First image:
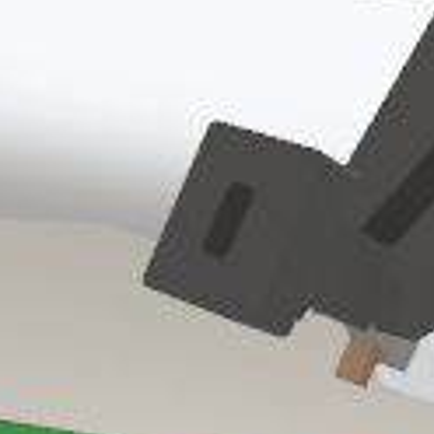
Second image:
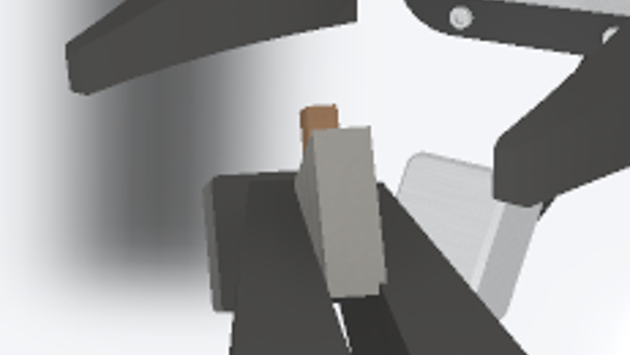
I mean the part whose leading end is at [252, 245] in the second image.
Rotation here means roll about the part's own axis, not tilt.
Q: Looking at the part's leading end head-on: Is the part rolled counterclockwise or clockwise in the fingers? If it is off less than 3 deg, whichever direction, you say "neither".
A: clockwise
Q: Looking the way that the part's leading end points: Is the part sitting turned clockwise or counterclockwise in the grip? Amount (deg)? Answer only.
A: 4 deg counterclockwise
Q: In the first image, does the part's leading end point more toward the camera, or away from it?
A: toward
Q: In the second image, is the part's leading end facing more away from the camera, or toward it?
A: away
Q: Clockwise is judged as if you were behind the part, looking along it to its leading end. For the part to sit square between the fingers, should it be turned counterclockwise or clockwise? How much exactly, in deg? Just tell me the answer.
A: 4 deg clockwise
